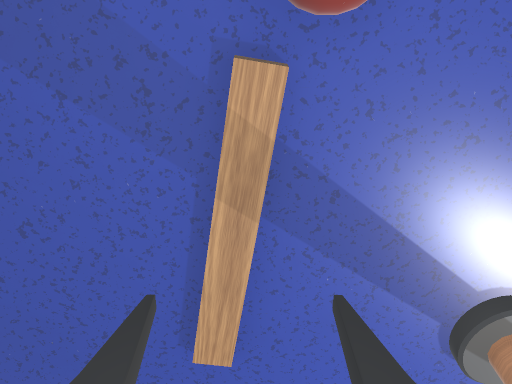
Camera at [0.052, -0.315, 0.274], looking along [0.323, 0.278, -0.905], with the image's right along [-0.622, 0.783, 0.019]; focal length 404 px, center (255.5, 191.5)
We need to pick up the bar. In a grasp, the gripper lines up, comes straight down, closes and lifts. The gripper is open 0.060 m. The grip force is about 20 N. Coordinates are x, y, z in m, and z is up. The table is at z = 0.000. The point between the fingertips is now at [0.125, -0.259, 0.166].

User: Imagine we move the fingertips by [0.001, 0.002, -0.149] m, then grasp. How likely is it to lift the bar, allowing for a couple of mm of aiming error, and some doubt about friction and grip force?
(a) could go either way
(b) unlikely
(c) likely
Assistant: b

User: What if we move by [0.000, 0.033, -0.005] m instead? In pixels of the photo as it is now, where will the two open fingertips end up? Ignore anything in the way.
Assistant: [234, 334] and [394, 334]

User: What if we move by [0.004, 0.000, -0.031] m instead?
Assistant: [166, 255] and [312, 256]
